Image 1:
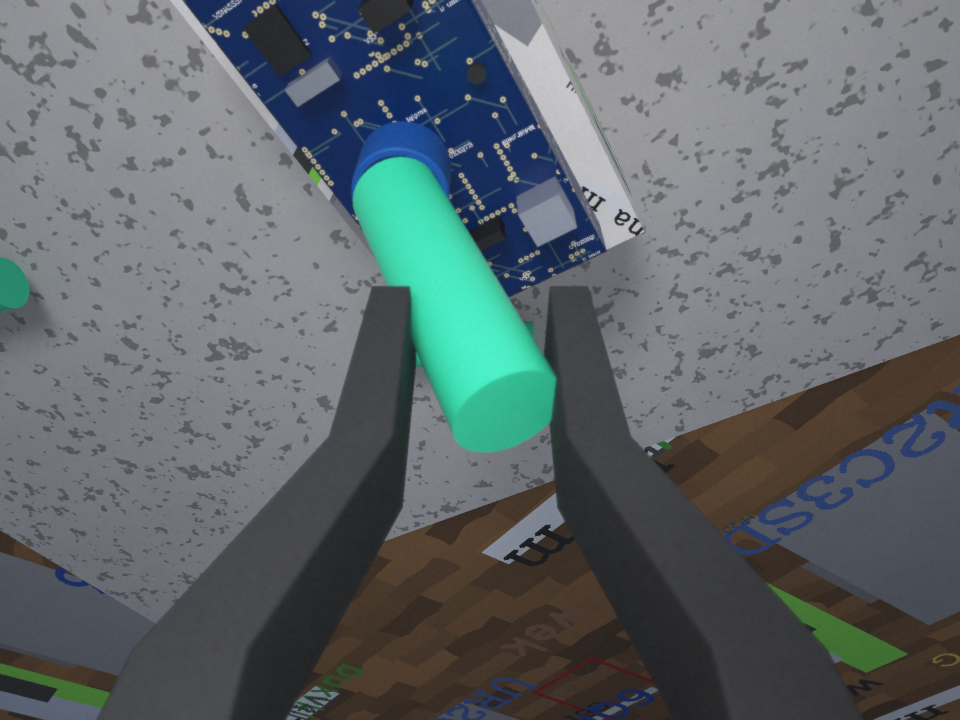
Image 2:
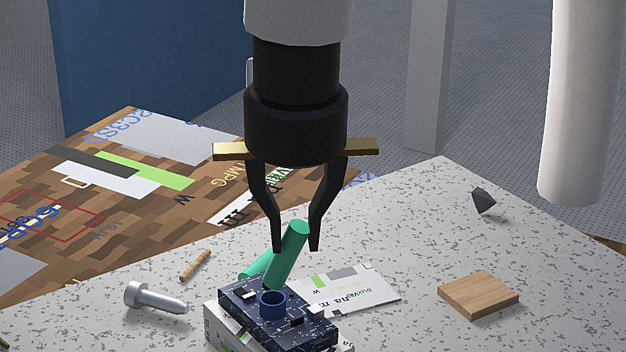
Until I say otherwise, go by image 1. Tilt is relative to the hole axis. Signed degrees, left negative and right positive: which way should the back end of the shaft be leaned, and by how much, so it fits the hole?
-21.8°

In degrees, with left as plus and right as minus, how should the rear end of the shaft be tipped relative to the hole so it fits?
+21.8°

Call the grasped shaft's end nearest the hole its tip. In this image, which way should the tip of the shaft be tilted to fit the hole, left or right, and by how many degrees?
Right, 21.8 degrees

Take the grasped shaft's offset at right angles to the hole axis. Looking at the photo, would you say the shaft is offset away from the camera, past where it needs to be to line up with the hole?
No

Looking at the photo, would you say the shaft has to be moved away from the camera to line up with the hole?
Yes
